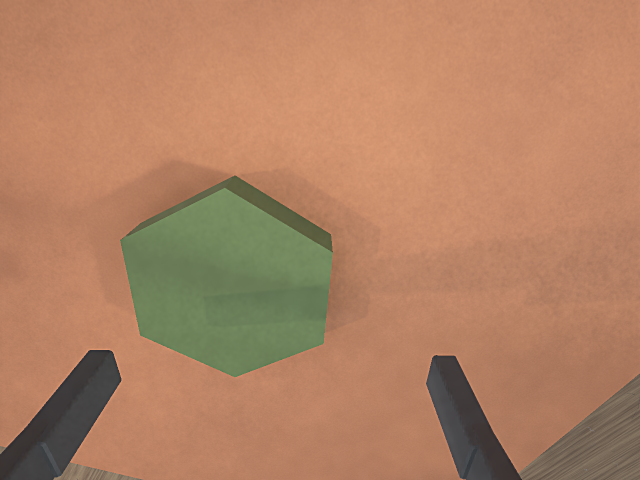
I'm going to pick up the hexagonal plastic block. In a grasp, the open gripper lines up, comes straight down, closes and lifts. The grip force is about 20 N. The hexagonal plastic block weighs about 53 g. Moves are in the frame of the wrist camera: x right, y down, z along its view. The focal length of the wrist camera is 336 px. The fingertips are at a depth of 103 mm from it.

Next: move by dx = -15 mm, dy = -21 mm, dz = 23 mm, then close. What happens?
It's held firmly, and lifts cleanly.
